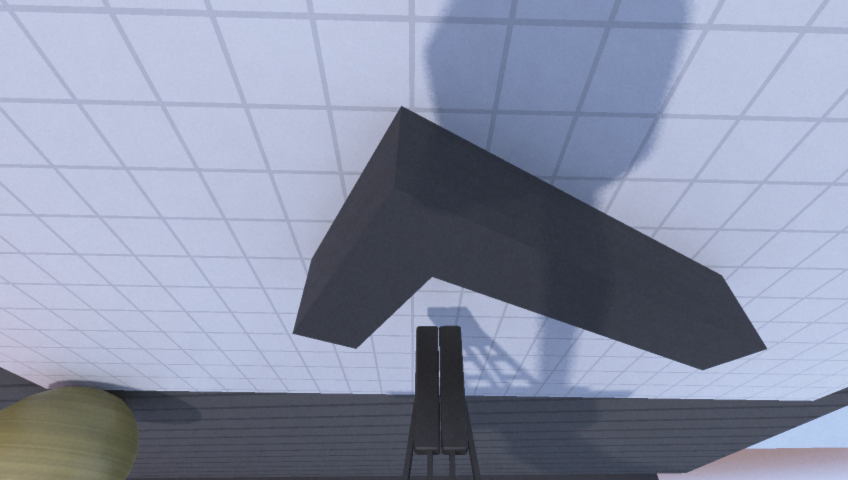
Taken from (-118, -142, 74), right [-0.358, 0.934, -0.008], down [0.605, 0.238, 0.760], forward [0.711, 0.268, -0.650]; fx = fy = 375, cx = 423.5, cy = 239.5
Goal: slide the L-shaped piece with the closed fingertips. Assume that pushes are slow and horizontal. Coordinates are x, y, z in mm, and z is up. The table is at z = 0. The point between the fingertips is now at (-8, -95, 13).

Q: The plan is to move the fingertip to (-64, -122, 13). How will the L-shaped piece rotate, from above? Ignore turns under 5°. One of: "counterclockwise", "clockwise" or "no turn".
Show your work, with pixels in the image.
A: The push goes from (438, 330) to (421, 201).
In the image, it goes mostly up.
The center of mass is at (524, 265).
The push's line passes left of the center of mass.
Pushing up, left of the center of mass, turns it clockwise.
Answer: clockwise

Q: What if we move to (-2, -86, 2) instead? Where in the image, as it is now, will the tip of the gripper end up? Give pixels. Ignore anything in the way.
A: (454, 317)

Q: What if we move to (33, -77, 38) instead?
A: (441, 441)

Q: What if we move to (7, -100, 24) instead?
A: (408, 376)

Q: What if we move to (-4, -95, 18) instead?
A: (434, 350)
